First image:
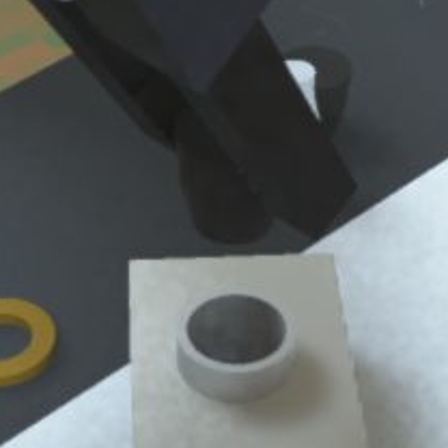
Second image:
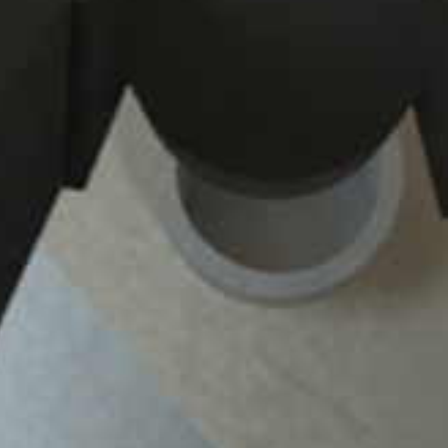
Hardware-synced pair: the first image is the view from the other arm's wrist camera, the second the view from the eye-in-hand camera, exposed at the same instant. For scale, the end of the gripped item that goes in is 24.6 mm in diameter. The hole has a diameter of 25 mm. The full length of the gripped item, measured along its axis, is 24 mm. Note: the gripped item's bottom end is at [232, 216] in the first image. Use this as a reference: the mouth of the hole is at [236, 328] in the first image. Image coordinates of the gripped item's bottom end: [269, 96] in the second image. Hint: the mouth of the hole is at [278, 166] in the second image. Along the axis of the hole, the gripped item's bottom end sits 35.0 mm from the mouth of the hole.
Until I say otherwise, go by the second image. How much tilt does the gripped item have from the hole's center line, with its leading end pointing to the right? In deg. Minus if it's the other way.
-1.0
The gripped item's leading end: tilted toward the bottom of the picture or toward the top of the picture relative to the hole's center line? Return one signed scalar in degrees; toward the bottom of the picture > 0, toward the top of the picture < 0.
-0.1
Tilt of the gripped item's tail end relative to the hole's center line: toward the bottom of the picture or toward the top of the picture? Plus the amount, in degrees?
0.1 degrees down
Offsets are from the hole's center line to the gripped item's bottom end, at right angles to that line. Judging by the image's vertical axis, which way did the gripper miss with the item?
Down
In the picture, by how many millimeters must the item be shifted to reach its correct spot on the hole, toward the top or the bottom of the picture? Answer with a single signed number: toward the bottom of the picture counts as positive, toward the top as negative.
-1 mm
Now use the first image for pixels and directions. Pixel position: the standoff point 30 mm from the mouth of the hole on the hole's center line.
[238, 234]
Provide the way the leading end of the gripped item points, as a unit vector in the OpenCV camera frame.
[-0.02, 0.64, 0.77]
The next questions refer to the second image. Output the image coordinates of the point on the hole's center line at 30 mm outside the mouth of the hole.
[280, 102]
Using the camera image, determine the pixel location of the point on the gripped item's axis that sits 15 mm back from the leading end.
[272, 52]
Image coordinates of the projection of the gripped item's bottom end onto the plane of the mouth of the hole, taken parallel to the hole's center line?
[269, 173]
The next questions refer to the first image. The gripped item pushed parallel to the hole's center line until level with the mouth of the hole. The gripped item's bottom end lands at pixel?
[231, 328]
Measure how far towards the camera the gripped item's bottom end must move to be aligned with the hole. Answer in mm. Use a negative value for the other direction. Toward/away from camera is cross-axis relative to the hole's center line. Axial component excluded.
0
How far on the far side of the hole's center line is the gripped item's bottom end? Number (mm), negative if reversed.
0
